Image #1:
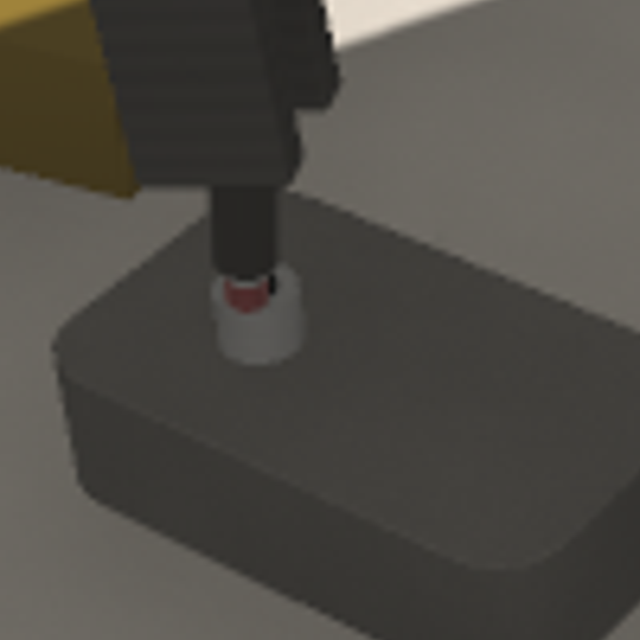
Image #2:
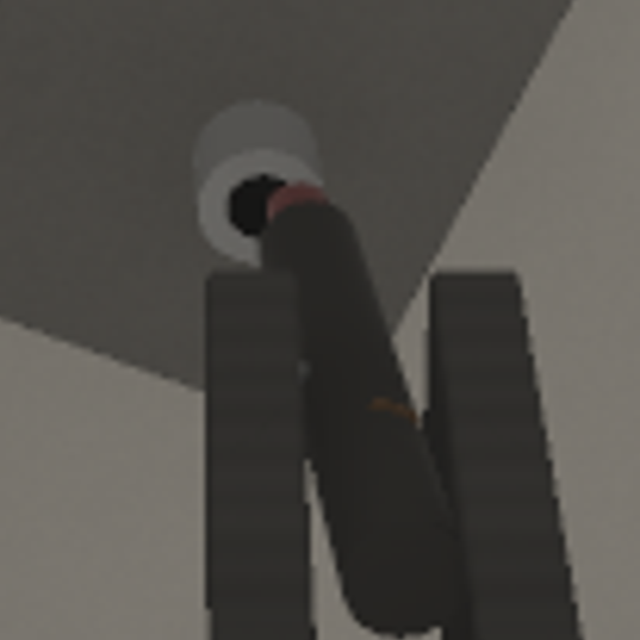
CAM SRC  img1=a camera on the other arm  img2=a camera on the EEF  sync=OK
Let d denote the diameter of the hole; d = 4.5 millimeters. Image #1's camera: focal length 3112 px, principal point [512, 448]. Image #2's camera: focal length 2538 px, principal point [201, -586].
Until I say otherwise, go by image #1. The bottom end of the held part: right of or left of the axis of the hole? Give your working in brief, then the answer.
Leading end at [247, 298], hole at [255, 287]
Gap along the axis ≈ 0.4 mm
Pushed straight in, it lands at [247, 301]
Its miss has a component of 9.5 px left
Scale that way ≈ 11.08 px/mm
Offset = 9.5 / 11.08 = 0.9 mm
=> left

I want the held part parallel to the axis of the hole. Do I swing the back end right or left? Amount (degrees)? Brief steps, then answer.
Leading end at [247, 298]
10 mm back along its center line: [243, 214]
If it were straight, that would be at [234, 209]
The difference has a component of 9.1 px right
At about 11.4 px/mm, that's 9.1 / 11.4 = 0.8 mm
Its back end leans asin(0.8 / 10) = 5° that way, so its leading end points left
=> 5° left

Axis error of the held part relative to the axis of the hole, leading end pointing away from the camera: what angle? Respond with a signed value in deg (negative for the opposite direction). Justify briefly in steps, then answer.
If it were straight, the held part would be seen about 53° from end-on
It's seen about 48° from end-on
Its back end leans 53 - 48 = 5° closer to the camera, so its leading end points farther from the camera
=> 5

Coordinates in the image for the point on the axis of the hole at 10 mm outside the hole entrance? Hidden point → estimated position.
[242, 198]

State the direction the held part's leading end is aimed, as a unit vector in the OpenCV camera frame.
[-0.03, 0.71, 0.70]

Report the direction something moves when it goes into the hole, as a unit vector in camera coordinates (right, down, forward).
[0.06, 0.76, 0.65]

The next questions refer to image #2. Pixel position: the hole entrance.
[261, 207]

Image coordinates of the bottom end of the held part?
[297, 210]

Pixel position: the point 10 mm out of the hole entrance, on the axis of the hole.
[274, 303]

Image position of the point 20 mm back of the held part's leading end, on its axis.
[347, 381]

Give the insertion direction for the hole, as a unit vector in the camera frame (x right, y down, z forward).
[-0.05, -0.26, 0.96]

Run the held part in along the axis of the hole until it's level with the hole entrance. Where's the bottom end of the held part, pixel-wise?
[297, 207]
